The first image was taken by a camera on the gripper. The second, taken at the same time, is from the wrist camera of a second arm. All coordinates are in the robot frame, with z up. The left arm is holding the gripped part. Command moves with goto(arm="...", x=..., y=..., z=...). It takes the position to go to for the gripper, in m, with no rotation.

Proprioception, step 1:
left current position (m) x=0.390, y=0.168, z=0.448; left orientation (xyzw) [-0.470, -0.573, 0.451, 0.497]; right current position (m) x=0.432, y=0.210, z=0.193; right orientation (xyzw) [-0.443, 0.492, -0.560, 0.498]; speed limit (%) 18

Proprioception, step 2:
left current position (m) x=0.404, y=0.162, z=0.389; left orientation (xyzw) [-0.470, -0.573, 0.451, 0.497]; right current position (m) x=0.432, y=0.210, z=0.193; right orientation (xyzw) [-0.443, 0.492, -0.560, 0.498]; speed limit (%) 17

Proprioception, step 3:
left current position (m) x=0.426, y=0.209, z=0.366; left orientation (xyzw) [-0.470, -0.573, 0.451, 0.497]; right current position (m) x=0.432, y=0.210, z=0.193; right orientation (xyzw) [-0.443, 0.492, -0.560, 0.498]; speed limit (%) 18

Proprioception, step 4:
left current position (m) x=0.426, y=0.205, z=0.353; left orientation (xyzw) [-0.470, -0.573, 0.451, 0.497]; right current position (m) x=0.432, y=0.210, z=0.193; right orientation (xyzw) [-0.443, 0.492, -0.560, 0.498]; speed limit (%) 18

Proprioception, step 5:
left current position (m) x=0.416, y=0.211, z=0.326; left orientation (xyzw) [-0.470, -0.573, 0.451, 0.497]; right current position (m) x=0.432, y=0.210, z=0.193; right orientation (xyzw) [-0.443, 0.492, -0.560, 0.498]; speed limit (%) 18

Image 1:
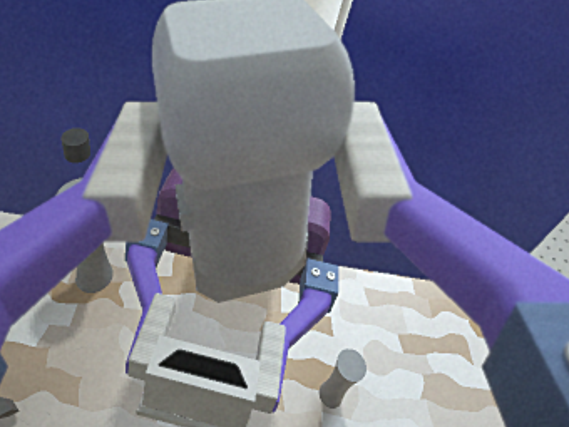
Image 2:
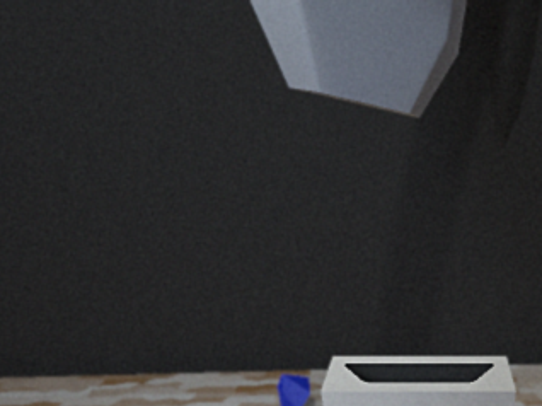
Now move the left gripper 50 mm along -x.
goto(arm="left", x=0.366, y=0.211, z=0.326)
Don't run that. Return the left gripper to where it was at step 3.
goto(arm="left", x=0.426, y=0.209, z=0.366)
